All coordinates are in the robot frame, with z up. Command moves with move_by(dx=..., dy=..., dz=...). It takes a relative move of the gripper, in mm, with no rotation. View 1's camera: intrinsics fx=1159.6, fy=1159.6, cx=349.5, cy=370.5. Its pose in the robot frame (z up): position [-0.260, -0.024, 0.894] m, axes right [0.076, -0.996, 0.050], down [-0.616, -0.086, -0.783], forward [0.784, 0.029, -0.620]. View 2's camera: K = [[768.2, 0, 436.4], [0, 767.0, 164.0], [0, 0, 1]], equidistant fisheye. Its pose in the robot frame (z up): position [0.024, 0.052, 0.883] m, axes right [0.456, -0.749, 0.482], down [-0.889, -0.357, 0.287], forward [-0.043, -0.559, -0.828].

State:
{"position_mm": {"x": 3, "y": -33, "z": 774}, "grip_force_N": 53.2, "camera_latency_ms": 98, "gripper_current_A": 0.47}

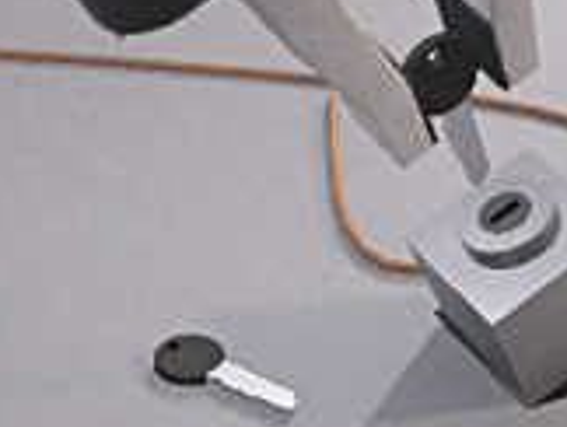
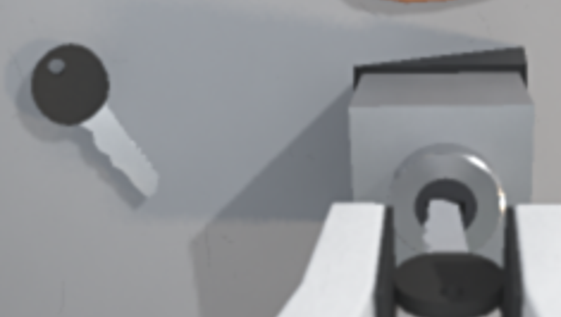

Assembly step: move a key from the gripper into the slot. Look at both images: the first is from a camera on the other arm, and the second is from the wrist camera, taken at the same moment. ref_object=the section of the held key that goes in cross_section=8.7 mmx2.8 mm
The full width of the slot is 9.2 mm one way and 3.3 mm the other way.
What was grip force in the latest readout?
53.2 N
